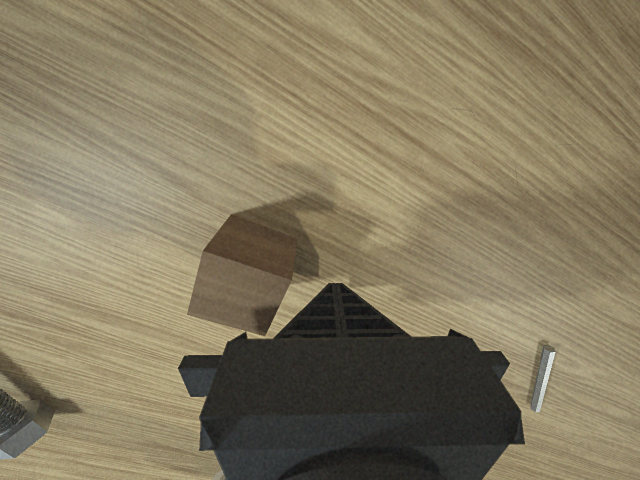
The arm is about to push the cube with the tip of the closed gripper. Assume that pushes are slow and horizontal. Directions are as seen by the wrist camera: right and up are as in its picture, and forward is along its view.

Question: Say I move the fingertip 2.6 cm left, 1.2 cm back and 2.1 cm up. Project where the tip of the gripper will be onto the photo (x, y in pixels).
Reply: (283, 256)

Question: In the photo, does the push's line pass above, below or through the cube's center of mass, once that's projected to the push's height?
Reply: Above it

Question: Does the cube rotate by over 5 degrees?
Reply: Yes.
